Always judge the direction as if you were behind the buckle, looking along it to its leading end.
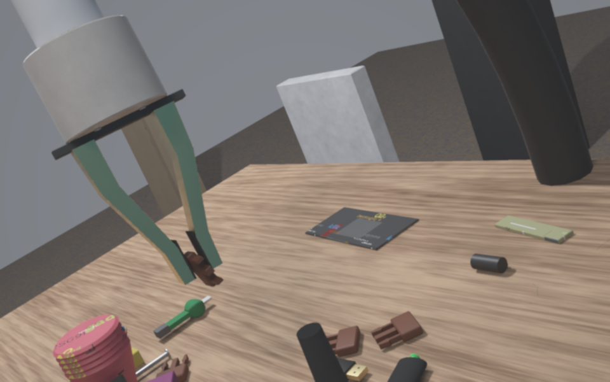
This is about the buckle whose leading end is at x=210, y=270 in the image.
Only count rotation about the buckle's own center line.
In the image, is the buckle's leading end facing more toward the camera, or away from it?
Toward
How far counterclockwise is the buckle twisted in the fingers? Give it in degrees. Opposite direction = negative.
-14.7
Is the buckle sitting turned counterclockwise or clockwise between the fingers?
Clockwise
